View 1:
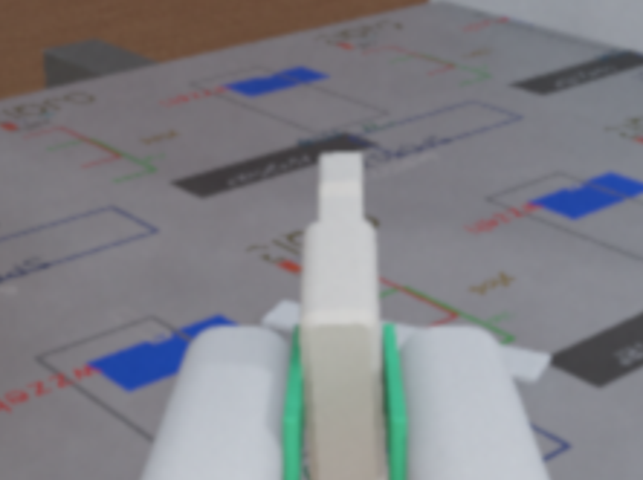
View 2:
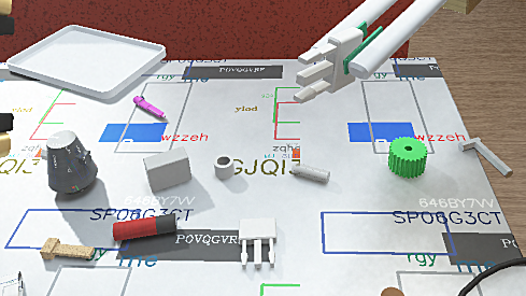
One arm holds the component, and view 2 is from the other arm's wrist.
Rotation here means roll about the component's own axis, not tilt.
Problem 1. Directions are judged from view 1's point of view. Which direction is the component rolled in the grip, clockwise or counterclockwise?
Counterclockwise
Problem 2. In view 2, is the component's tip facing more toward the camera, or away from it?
Toward
